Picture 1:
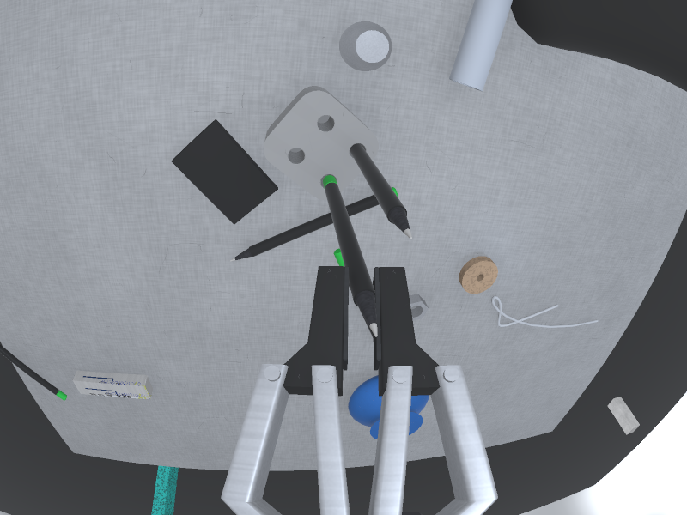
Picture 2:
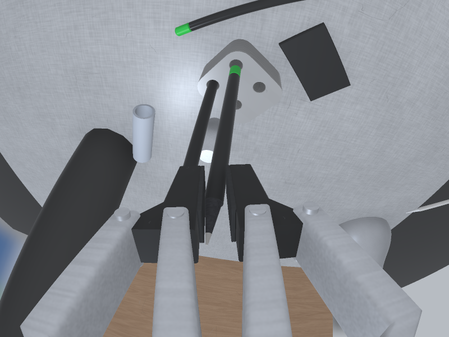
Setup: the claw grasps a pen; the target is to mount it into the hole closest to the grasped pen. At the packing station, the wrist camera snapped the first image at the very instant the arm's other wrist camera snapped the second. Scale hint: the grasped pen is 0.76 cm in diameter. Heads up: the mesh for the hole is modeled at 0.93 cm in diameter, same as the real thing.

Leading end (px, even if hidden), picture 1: (329, 180)
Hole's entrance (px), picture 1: (328, 182)
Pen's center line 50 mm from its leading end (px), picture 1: (341, 219)
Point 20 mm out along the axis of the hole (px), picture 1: (332, 195)
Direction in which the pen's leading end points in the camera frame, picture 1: [-0.14, -0.53, 0.84]
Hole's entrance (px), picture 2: (236, 65)
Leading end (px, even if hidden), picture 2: (235, 69)
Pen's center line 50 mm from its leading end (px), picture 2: (228, 111)
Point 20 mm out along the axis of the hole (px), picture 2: (233, 79)
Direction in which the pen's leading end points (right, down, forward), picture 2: [0.11, -0.76, 0.64]
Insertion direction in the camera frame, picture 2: [0.11, -0.76, 0.64]
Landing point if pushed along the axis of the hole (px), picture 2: (235, 67)
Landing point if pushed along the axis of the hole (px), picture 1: (328, 179)
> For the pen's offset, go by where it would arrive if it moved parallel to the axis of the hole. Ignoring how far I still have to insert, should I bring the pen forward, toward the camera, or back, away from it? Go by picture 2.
I should bring it forward.
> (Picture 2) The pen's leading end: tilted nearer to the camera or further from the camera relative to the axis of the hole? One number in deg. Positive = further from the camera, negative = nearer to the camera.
0.0
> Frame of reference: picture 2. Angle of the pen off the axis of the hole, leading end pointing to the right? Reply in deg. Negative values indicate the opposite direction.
0.0
